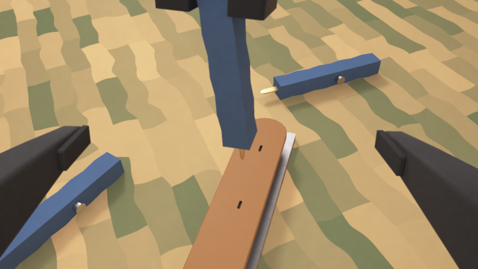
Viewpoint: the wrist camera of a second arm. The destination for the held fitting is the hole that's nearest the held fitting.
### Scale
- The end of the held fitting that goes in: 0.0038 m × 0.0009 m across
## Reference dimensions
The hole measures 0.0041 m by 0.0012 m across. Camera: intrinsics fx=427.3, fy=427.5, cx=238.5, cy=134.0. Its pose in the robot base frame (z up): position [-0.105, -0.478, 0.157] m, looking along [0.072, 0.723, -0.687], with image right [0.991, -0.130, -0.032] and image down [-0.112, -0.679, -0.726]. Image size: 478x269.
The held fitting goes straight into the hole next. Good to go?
No. Tilt the held fitting's upper end 4.4° right, pivoting on its bottom. Move the held fitting 2 mm left and 1 mm to the near side. Then guide it straight in.

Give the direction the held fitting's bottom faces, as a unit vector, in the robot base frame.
[0.07, -0.03, -1.00]

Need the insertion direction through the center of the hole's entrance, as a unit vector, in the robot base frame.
[0.00, 0.00, -1.00]

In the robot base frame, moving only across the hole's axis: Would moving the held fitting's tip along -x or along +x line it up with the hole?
-x

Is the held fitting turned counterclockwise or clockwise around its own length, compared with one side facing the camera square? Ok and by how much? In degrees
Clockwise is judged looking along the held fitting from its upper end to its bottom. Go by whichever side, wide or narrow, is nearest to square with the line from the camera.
Can't tell exactly from this view: probably between 50.0° clockwise and 18.0° clockwise. A closer look or another angle would help.
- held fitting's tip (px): [243, 158]
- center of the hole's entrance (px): [239, 204]
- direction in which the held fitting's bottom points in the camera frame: [0.11, 0.74, 0.67]
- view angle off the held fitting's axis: 45.0°

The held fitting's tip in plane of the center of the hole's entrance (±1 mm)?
no
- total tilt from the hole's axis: 4.6°
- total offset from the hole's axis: 2 mm
